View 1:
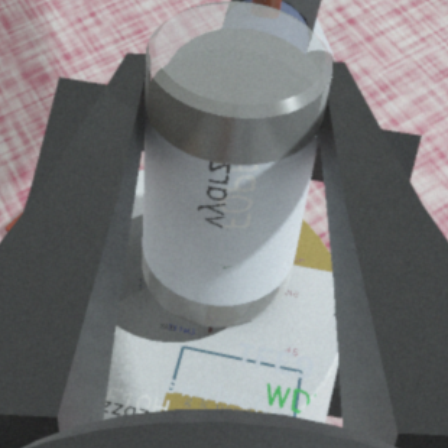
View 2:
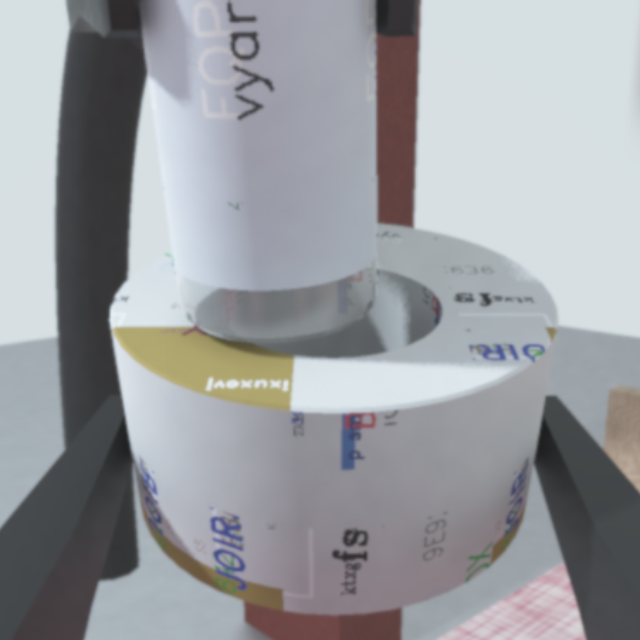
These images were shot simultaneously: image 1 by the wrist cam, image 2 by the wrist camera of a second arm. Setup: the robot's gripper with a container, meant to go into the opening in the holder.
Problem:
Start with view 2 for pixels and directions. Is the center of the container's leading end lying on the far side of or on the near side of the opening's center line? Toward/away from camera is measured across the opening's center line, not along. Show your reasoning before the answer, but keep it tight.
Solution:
View 2: leading end at (279, 306), opening at (332, 305)
View 1: leading end at (216, 267), opening at (174, 270)
Let g be the gap along the axis, d the offset away from view 2's camera, and s the offset to the right in view 2
s ≈ -11.7 mm
In view 2 it looks -0.1 mm out along the axis: 0.91 g + 0.42 d + 0.02 s = -0.1
In view 1 it looks 0.9 mm out along the axis: 0.65 g - 0.75 d + 0.16 s = 0.9
Solving: g = 1.3 mm, d = -2.5 mm
Answer: near side
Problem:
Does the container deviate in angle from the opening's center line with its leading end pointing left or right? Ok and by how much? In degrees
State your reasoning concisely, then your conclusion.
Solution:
Leading end at (279, 306)
50 mm back along its center line: (261, 54)
If it were straight, that would be at (270, 56)
The difference has a component of 9.3 px left
At about 5.4 px/mm, that's 9.3 / 5.4 = 1.7 mm
Its rear end leans asin(1.7 / 50) = 2° that way, so its leading end points right
Answer: right, 2°
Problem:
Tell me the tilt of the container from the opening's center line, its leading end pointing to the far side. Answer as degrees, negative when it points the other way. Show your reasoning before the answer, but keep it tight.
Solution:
If it were straight, the container would be seen about 65° from end-on
It's seen about 68° from end-on
Its rear end leans 68 - 65 = 3° to the far side, so its leading end points to the near side
Answer: -3
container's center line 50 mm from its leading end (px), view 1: (230, 141)
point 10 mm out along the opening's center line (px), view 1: (174, 246)
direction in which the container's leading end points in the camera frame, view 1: [-0.07, 0.77, 0.63]
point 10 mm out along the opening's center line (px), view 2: (332, 263)
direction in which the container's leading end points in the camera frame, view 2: [0.04, 0.86, 0.51]
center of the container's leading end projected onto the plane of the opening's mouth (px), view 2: (279, 311)
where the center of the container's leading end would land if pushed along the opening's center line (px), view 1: (215, 270)
